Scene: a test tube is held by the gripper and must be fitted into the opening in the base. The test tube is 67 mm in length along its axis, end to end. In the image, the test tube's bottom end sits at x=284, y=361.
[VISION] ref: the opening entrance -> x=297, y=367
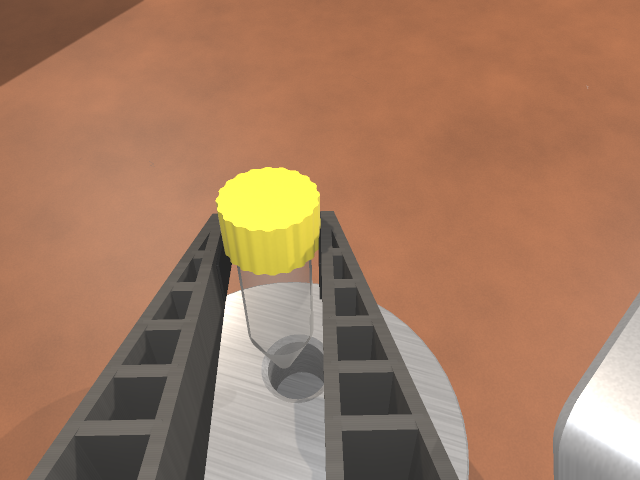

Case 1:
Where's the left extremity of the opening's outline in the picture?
x=267, y=372
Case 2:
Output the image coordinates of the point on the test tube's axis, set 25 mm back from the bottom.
x=279, y=311
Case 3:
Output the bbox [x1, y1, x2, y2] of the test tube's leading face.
[276, 355, 291, 368]
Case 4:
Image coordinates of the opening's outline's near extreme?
x=302, y=396
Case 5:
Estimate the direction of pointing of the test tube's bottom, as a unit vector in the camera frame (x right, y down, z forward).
[0.01, 0.73, 0.68]
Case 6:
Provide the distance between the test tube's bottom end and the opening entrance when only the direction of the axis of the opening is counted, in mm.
11.0
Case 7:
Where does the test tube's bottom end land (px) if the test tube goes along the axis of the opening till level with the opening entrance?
x=286, y=375
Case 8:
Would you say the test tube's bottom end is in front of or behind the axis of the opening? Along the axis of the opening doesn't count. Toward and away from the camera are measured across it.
in front
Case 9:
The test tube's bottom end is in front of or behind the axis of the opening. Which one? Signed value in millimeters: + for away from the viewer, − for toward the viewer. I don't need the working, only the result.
-2.0
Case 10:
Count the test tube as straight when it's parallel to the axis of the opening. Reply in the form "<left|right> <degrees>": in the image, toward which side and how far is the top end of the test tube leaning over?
right 2
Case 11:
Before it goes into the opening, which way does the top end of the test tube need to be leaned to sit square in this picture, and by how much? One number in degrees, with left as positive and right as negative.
2°
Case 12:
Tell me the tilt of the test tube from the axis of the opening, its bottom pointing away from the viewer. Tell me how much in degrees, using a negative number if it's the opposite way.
-11
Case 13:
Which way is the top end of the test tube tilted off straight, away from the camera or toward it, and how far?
Away from the camera, 11 degrees
